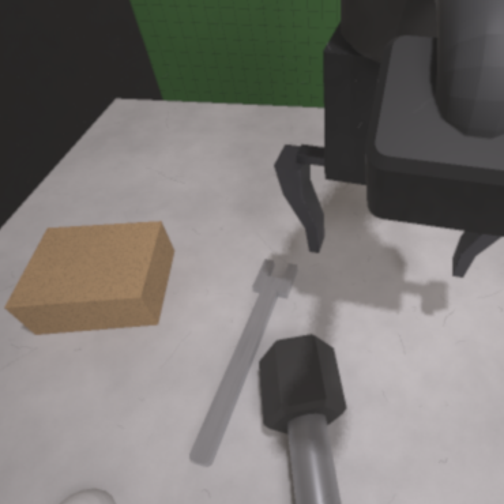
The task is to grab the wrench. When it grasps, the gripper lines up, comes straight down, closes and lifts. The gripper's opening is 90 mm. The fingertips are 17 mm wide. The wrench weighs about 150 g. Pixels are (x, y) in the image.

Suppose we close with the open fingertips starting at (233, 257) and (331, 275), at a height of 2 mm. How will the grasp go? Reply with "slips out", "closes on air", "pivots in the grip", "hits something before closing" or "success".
success
